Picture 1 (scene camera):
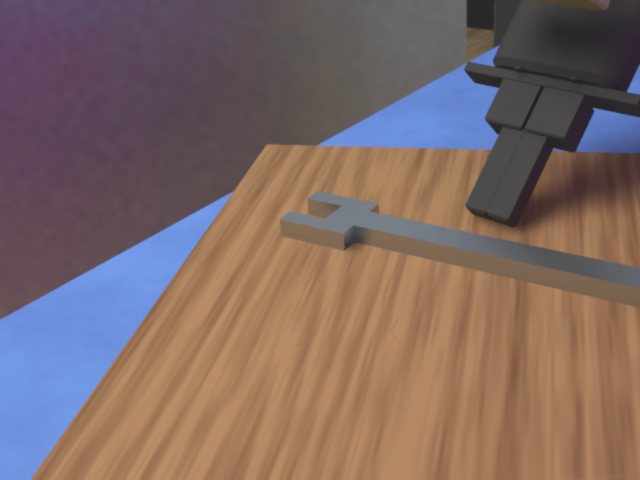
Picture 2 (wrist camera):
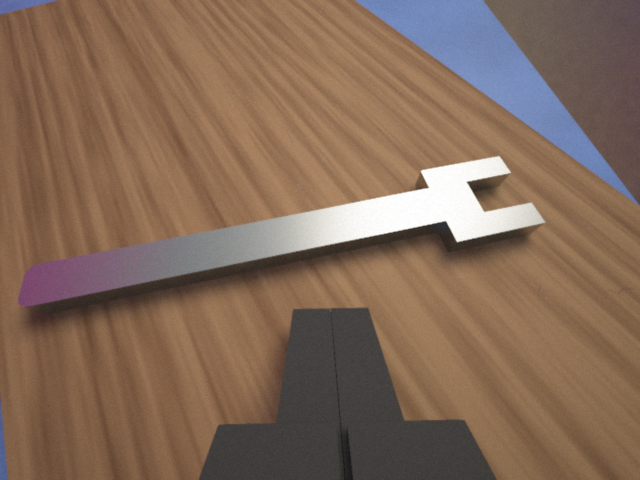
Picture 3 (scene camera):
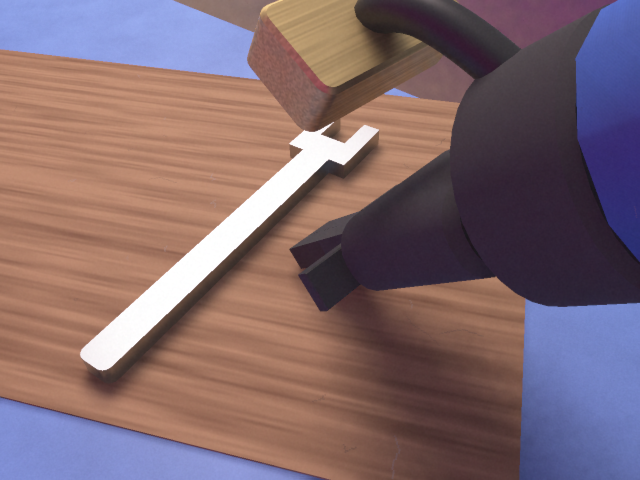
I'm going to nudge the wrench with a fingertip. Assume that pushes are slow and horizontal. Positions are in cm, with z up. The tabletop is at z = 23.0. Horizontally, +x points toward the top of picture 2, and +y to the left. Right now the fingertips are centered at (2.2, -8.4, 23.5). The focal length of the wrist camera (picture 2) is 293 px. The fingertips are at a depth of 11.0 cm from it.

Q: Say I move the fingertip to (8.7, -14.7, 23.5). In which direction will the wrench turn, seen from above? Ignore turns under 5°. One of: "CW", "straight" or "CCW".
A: CCW

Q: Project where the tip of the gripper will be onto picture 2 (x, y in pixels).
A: (459, 184)

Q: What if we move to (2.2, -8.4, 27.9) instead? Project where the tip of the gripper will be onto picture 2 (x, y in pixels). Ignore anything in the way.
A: (335, 278)

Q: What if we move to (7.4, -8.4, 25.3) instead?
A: (329, 181)
